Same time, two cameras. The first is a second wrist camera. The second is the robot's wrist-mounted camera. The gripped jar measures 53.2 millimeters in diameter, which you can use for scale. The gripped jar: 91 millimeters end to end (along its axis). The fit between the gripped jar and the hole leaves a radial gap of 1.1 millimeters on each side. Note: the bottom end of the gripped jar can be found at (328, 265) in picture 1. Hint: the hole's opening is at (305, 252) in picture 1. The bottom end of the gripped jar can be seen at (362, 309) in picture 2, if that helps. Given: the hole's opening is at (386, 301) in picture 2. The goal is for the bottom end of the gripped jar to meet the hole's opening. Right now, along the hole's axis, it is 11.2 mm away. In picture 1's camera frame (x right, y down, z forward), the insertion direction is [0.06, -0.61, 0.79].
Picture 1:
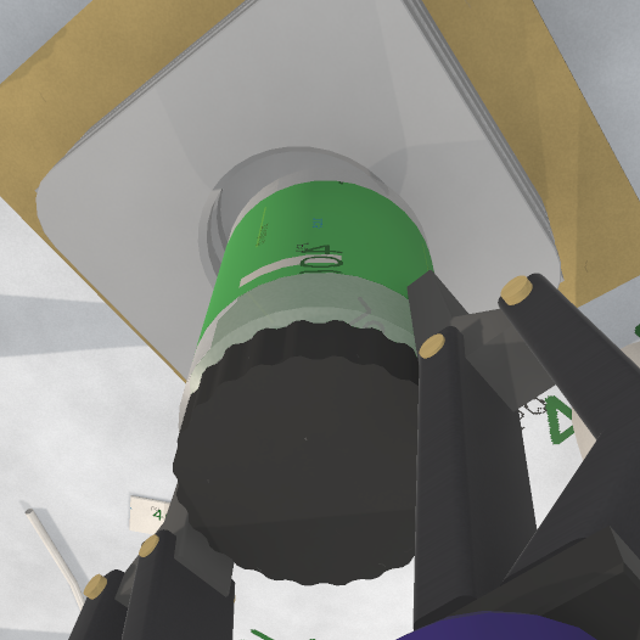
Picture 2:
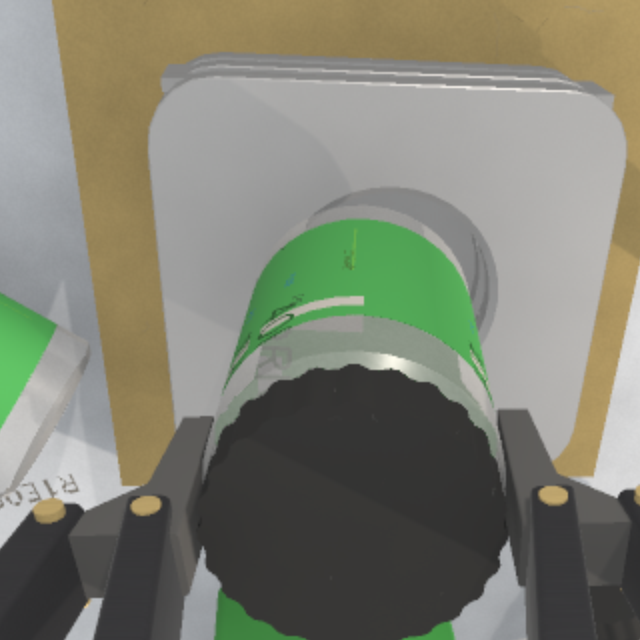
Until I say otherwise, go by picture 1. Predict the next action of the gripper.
Swing the gripped jar's back end 4° left and 4° away from the camera, pivoting on its leading end. Shift the gripped jar 6.9 mm left and 3.9 mm away from the camera. Then guide it straight in.
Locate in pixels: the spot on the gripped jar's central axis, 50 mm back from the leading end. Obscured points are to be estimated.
(325, 362)
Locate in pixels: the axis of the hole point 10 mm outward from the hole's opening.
(300, 269)
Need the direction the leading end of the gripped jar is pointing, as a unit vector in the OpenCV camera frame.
[-0.02, -0.56, 0.83]
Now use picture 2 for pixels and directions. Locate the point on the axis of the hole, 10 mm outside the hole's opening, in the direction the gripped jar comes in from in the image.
(390, 317)
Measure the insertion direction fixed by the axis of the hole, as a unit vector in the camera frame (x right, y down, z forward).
[-0.12, -0.56, 0.82]
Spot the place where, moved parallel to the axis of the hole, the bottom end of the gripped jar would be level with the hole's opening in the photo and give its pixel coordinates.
(358, 291)
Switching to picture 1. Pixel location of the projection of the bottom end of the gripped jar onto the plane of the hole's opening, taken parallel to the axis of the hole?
(332, 246)
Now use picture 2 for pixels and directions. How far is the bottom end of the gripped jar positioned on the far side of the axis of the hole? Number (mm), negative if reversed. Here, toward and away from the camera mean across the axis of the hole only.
-4.4
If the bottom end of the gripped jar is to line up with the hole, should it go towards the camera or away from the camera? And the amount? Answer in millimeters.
Away, 4.4 mm
